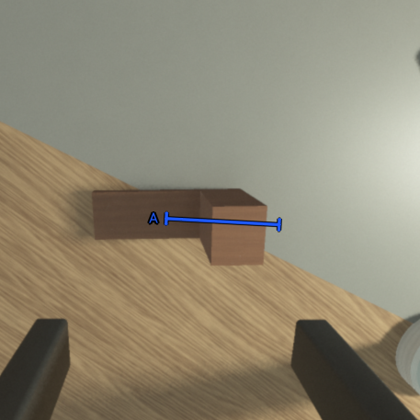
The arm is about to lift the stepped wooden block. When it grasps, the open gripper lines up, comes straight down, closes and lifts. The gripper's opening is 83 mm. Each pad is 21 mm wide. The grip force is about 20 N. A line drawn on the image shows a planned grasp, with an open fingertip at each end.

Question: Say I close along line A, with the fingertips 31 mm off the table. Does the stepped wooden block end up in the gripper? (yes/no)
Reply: yes
